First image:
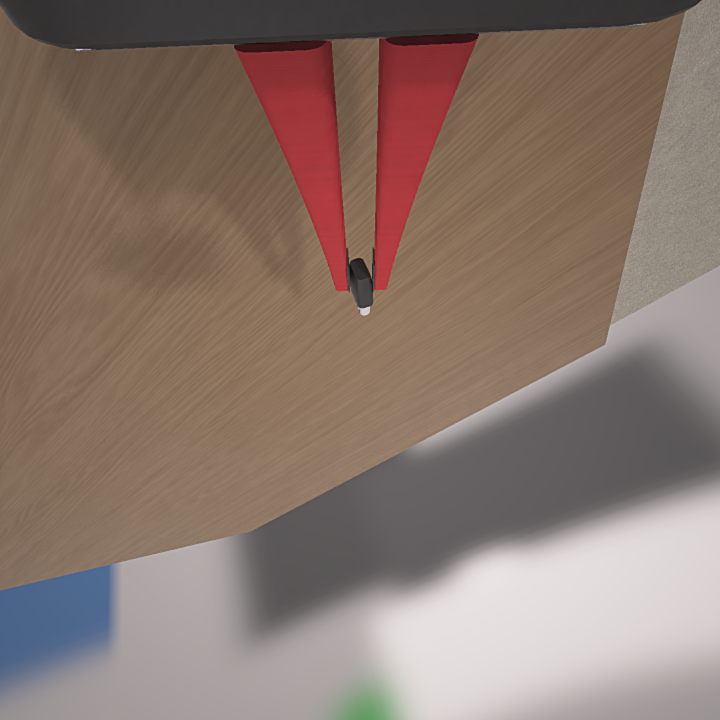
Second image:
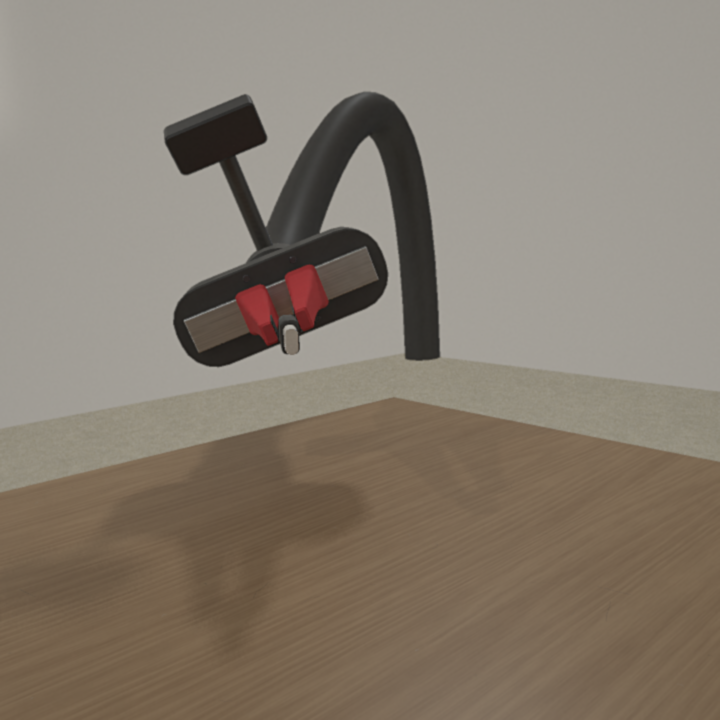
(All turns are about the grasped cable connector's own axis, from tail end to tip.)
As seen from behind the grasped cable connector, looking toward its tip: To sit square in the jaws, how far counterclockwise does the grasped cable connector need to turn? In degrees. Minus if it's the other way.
-19
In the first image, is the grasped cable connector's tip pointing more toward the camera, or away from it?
Away
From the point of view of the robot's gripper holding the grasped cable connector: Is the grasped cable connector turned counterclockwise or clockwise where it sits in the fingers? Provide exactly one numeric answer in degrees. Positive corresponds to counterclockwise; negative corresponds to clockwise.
19
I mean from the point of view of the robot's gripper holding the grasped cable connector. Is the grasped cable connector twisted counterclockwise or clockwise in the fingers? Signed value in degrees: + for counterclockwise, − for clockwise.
19
